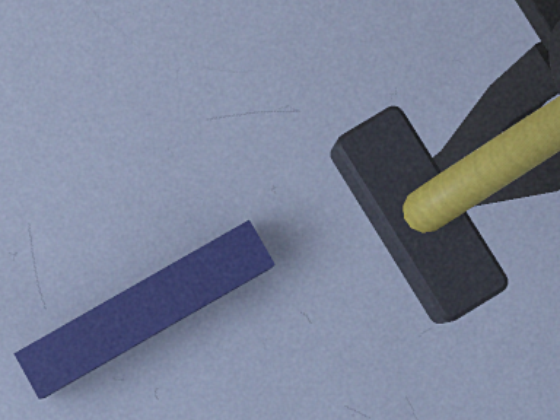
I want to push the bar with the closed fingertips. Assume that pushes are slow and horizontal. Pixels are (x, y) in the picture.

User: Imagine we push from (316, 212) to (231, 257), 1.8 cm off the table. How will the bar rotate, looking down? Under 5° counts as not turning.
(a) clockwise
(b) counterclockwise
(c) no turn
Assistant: c
